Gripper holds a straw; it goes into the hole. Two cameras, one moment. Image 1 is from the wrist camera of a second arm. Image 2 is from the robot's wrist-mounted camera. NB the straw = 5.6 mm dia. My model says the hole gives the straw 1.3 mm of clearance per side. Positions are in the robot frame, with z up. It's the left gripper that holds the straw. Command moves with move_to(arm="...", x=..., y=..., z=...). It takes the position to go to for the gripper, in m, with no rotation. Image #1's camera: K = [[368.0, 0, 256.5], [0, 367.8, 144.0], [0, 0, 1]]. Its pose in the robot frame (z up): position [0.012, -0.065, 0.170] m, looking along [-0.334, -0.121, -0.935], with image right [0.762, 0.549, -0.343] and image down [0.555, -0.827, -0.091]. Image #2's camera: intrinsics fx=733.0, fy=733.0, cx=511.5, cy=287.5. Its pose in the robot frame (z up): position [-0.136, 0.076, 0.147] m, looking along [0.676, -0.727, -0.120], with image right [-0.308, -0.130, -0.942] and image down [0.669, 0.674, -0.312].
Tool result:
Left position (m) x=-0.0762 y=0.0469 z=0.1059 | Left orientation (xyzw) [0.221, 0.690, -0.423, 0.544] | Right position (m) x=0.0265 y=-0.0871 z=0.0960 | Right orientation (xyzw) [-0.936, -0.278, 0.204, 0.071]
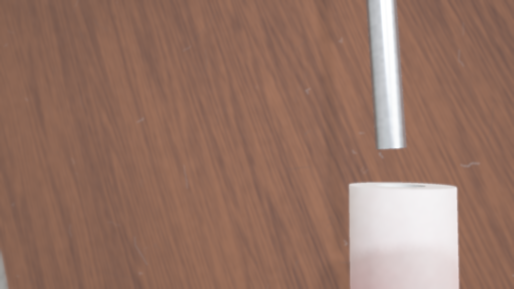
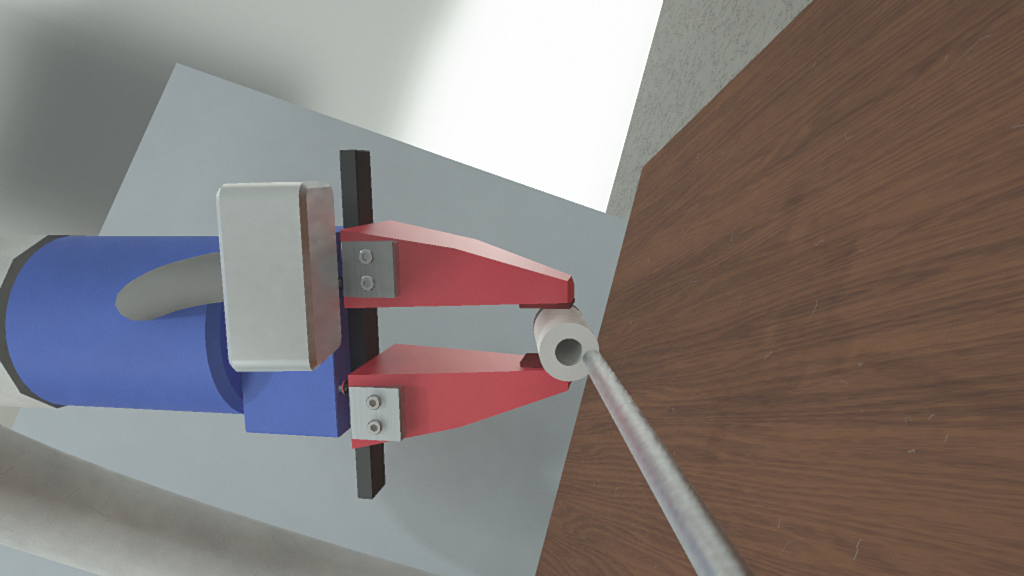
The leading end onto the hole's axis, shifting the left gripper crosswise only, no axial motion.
move_to(arm="left", x=-0.0749, y=0.0475, z=0.1115)
